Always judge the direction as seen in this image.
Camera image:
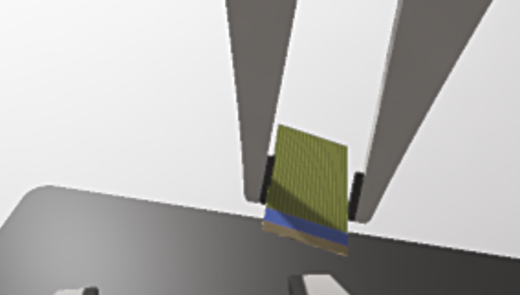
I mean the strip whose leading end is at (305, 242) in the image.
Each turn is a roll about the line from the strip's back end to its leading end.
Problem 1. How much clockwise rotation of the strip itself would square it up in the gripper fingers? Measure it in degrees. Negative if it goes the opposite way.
-8.2
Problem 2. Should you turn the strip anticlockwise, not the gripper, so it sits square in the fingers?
yes
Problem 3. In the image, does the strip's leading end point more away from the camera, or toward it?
toward
